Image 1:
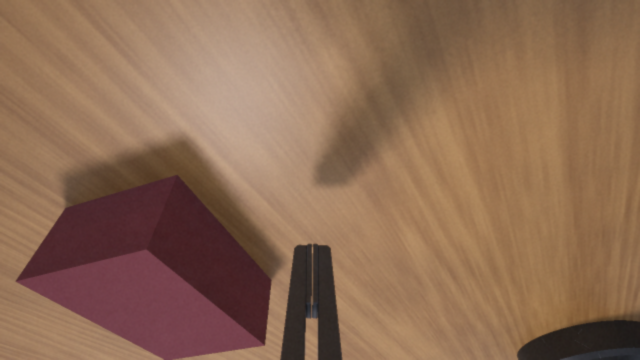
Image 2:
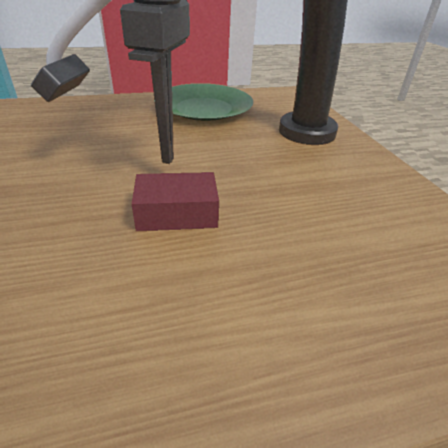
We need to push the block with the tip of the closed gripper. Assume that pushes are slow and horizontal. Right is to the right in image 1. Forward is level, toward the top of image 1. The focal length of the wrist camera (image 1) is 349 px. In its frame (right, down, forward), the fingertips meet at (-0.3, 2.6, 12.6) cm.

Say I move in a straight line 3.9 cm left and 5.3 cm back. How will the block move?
It slides, and turns clockwise by about 20° (seen from above).
